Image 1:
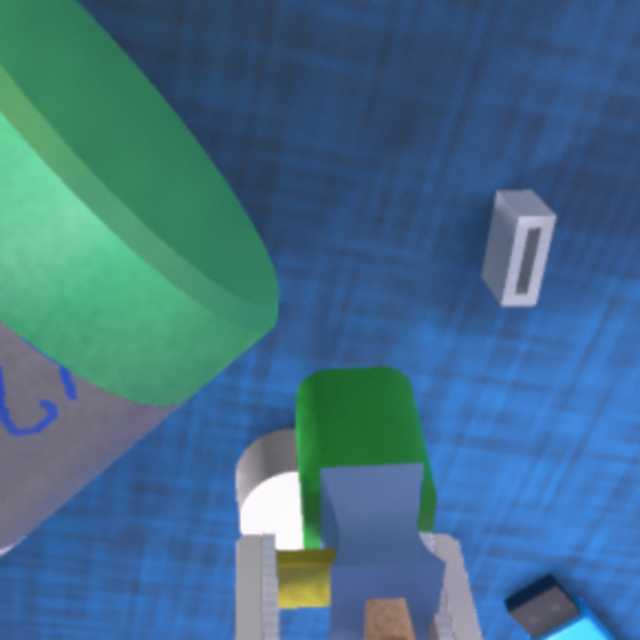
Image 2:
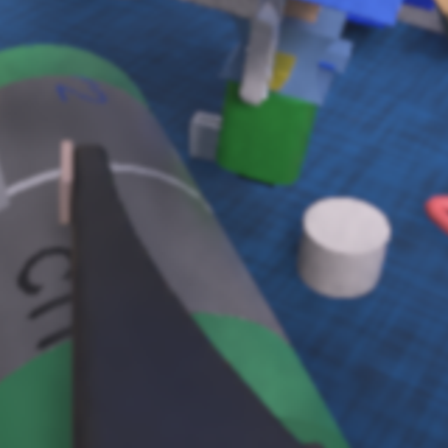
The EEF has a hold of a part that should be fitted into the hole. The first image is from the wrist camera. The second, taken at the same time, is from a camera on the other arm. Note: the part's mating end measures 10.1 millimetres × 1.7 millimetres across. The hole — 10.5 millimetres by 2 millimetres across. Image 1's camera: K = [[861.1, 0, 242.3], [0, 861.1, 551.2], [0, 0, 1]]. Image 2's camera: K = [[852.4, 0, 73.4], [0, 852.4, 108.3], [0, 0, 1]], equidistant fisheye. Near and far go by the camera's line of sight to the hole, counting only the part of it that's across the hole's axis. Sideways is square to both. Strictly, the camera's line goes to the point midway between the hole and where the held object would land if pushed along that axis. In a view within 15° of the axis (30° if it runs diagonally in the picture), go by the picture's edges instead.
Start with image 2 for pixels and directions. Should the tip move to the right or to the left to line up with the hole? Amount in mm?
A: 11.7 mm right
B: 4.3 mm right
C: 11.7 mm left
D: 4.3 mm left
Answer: C
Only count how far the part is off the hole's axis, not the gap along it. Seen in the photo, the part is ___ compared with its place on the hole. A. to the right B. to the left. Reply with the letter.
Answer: A
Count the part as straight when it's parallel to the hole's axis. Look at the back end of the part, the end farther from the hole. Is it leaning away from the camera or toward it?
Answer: Toward it
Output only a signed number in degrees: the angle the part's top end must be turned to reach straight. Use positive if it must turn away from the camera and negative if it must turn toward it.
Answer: 5
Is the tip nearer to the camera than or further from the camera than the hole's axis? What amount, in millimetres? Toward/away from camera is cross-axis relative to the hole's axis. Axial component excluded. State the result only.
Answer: 31.3 mm nearer
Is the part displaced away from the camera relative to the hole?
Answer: No
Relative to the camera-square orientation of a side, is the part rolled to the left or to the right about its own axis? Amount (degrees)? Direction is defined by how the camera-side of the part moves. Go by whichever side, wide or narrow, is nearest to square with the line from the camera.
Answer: Unclear from this view: somewhere between 36 degrees left and 2 degrees left. I'd look again from closer, or from another side.
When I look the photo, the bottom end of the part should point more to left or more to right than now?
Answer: right
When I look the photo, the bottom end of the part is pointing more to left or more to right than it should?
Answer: left
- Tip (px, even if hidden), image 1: [348, 393]
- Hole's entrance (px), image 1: [527, 262]
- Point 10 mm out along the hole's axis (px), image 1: [549, 289]
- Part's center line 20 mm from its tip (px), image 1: [359, 473]
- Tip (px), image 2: [255, 180]
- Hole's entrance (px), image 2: [217, 122]
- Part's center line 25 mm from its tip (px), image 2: [271, 101]
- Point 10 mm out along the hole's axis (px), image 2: [219, 92]
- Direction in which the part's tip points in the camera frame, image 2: [-0.02, 0.80, 0.61]
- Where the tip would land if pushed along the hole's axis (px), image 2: [254, 190]
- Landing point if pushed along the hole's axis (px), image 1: [345, 384]
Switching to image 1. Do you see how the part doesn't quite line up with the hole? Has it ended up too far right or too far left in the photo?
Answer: It's ended up too far left.
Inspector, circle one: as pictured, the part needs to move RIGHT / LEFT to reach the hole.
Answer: Right
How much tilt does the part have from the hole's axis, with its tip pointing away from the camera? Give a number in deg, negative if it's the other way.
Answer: -3
